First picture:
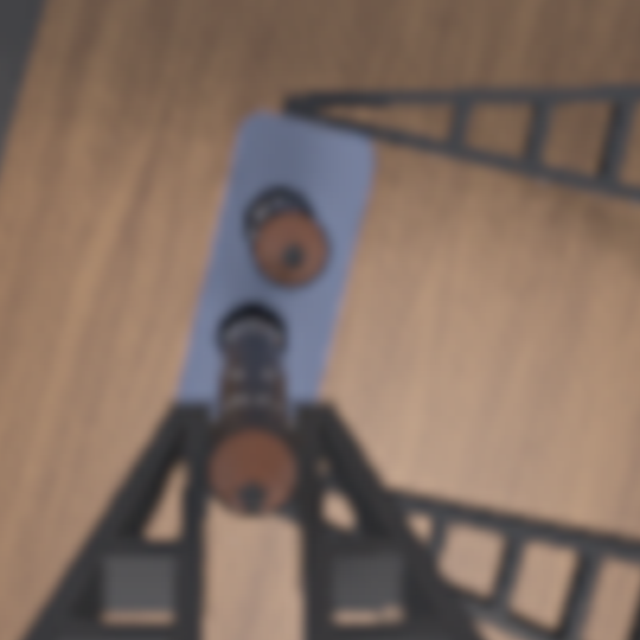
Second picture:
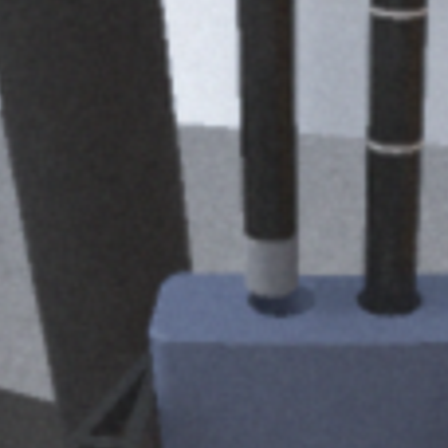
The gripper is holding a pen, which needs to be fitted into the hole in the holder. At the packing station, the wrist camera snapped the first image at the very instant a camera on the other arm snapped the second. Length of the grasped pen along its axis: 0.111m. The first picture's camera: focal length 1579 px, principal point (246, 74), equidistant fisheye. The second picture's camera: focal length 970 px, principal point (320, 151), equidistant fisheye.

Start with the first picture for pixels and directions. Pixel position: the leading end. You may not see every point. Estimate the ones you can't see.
(252, 349)

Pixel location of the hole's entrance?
(252, 337)

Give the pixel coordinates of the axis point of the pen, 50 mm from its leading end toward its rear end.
(252, 398)

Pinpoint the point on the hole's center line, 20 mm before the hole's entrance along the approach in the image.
(252, 353)

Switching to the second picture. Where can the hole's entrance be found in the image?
(281, 299)

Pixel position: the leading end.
(272, 287)

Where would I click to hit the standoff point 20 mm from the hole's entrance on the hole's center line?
(279, 194)

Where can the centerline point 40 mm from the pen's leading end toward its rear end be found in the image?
(267, 62)

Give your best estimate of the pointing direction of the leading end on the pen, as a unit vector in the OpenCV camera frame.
[0.00, 0.92, 0.38]

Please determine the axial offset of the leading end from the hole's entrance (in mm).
2.7 mm

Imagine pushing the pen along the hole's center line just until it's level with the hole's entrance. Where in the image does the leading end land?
(272, 300)

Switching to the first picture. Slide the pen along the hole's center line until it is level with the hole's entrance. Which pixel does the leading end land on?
(252, 347)
